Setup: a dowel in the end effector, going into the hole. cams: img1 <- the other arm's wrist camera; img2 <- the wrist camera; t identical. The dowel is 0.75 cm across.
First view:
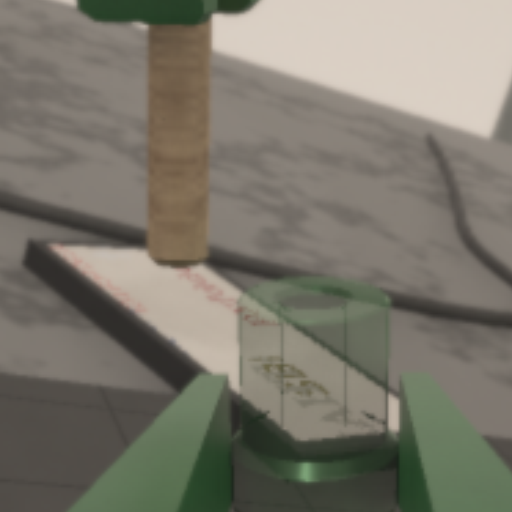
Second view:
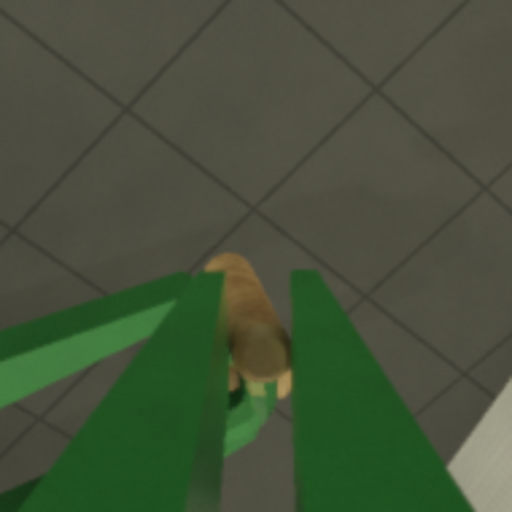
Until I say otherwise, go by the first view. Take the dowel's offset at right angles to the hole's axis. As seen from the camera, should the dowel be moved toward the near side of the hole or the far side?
near

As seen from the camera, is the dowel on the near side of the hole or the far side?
far

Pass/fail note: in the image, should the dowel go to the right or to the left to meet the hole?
To the right

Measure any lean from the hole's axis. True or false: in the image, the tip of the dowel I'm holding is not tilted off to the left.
False

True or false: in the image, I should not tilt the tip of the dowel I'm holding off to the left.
True

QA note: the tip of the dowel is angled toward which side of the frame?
Left

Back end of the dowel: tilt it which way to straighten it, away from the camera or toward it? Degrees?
Toward the camera, 6°

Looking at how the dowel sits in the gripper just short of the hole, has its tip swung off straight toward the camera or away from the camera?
Its tip has swung 6° toward the camera.
